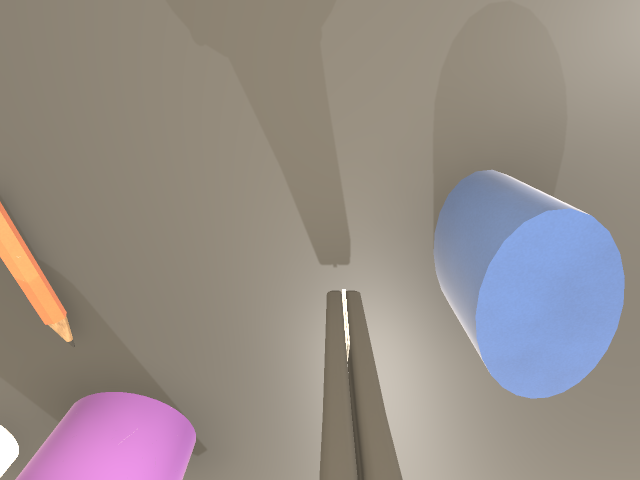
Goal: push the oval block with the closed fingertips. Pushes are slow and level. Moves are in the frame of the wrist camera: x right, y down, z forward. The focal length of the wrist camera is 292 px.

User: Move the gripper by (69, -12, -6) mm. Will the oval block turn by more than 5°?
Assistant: No

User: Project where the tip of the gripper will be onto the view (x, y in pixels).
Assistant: (508, 273)

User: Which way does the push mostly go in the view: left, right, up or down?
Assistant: right

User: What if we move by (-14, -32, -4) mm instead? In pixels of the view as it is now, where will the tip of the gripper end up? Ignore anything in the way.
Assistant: (310, 225)
